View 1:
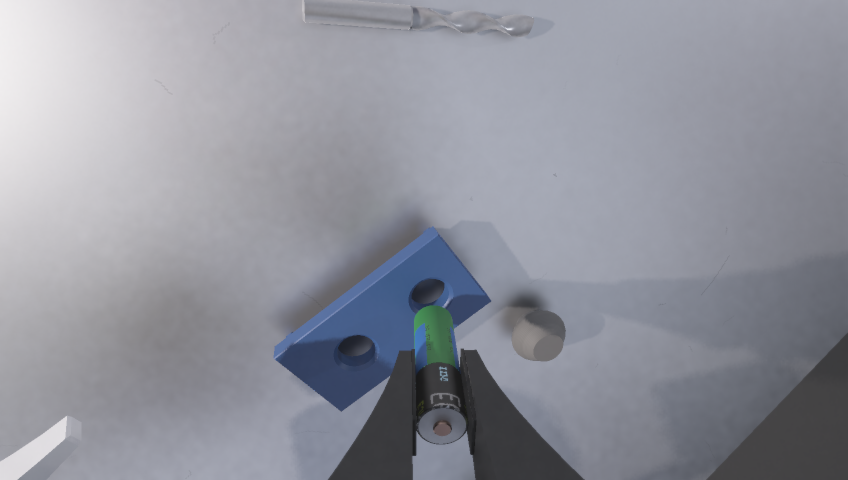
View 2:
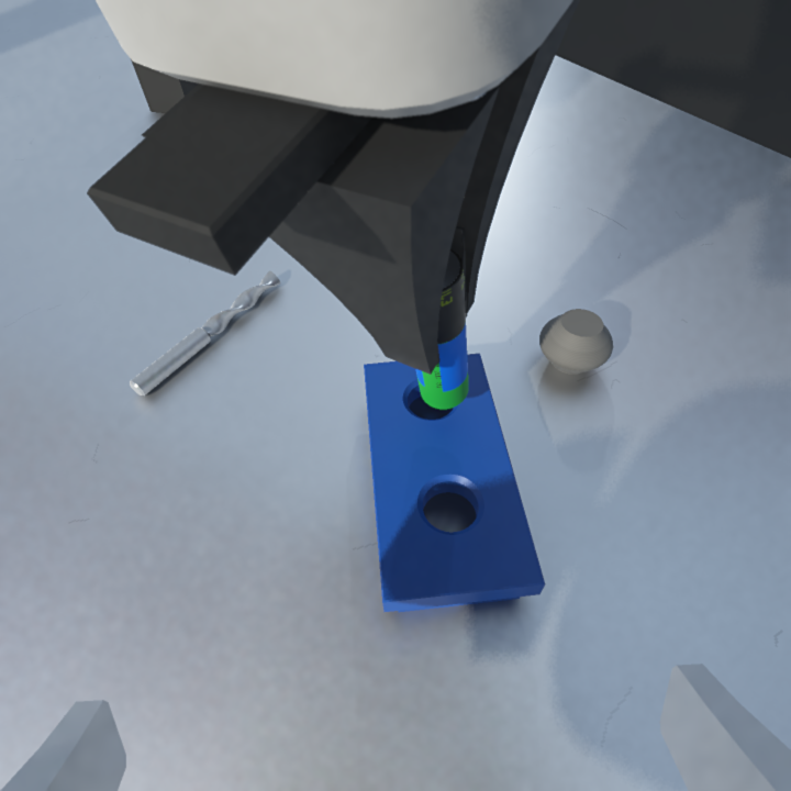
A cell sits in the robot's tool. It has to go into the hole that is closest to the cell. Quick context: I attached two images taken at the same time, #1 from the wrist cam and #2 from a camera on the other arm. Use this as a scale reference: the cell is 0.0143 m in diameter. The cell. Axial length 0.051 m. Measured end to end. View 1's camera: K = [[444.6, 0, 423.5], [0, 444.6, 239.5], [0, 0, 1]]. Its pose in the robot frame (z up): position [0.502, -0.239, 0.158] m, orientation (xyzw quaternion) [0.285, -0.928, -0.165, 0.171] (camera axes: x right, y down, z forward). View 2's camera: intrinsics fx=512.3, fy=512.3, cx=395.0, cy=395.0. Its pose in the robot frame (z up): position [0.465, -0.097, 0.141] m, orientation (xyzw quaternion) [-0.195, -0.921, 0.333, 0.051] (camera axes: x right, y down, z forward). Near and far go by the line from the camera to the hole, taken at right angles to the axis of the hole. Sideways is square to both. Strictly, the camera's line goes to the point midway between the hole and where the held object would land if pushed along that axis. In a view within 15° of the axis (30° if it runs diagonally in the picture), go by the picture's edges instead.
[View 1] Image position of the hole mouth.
(431, 297)
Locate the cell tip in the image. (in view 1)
(433, 321)
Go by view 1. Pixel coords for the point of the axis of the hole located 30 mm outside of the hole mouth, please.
(452, 345)
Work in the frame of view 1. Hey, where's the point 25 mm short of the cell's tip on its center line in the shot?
(436, 365)
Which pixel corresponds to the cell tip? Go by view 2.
(444, 388)
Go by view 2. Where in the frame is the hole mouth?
(431, 397)
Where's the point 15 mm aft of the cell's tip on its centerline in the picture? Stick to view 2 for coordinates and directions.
(440, 360)
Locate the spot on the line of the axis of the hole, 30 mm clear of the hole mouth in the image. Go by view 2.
(433, 327)
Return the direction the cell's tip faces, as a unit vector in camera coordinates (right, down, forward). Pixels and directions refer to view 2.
[0.14, 0.50, 0.86]
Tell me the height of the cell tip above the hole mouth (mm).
8.5
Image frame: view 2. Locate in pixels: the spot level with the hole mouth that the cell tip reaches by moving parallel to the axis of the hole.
(443, 406)
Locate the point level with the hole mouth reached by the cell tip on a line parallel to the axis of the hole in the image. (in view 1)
(427, 308)
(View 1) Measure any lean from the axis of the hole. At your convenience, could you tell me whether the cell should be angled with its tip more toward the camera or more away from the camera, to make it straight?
Toward
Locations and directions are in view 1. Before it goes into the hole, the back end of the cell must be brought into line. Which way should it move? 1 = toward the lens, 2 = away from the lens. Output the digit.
2
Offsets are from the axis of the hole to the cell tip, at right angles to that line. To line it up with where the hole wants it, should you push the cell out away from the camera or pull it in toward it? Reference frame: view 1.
Pull in
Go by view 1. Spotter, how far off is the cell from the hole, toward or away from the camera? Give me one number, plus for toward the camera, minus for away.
-4.1 mm
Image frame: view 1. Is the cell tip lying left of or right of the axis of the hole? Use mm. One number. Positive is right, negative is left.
-2.9
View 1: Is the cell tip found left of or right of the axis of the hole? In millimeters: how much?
2.9 mm left
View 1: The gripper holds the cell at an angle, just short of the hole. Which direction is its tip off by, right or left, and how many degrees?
Right, 10.1 degrees
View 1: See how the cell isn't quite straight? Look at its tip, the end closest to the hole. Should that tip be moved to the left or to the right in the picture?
Left
